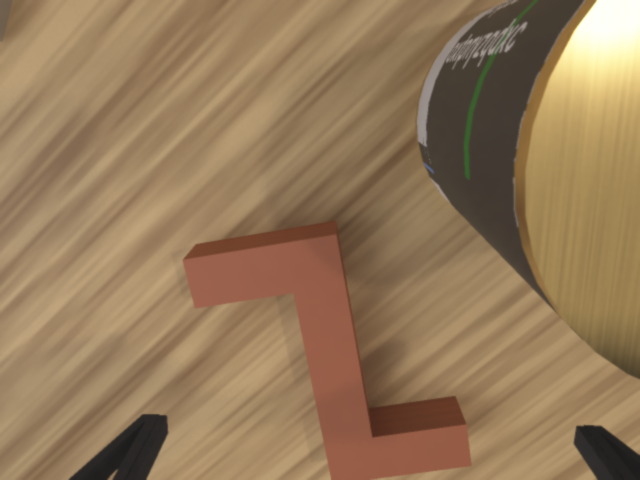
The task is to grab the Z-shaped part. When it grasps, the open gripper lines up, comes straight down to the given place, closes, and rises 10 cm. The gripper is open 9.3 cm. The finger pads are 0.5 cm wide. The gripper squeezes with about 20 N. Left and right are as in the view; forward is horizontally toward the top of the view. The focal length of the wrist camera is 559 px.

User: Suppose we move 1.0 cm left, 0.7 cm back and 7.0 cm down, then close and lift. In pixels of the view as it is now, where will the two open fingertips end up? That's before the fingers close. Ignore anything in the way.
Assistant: (198, 323) and (461, 329)

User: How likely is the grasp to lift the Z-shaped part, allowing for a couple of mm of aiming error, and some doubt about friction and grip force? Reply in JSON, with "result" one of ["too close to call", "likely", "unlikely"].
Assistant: {"result": "likely"}

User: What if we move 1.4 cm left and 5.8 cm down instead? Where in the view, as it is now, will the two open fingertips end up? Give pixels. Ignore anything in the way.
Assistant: (174, 320) and (457, 327)

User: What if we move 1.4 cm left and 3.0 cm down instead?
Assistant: (150, 359) and (479, 367)

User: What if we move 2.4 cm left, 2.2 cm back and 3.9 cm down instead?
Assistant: (133, 410) and (434, 418)

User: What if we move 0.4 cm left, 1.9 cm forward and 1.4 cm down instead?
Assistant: (161, 323) and (542, 331)

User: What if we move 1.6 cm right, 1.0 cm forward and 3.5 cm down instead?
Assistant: (256, 320) and (584, 328)
